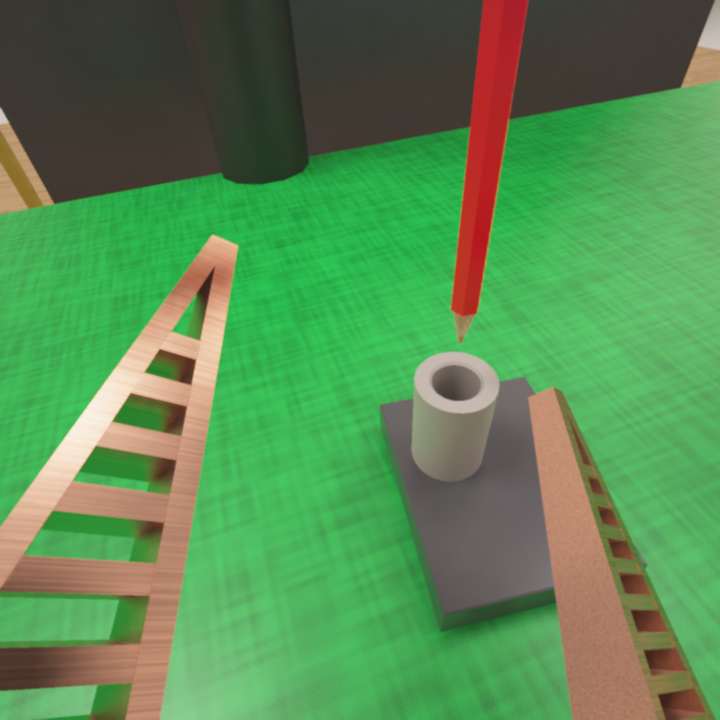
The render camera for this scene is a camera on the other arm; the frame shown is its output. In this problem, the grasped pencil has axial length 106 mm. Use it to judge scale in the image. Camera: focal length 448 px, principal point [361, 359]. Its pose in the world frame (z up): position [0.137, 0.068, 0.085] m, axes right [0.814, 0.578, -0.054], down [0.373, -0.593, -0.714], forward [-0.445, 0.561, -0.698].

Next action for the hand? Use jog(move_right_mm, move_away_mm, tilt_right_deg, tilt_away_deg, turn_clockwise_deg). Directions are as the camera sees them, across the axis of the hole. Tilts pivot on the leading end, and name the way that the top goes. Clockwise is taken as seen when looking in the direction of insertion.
jog(0.4, 1.2, 0, 0, 0)

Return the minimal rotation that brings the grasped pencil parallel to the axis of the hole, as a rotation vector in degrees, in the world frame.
[0, 0, 0]
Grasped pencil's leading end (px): [460, 342]
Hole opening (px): [456, 380]
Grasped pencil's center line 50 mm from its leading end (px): [486, 144]
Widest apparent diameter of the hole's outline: 50 px
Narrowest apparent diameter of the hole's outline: 35 px
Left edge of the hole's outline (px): [431, 377]
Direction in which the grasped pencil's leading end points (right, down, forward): [0.05, 0.71, 0.70]
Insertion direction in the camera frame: [0.05, 0.71, 0.70]

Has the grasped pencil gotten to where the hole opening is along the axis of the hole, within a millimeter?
No
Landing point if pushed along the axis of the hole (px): [454, 383]
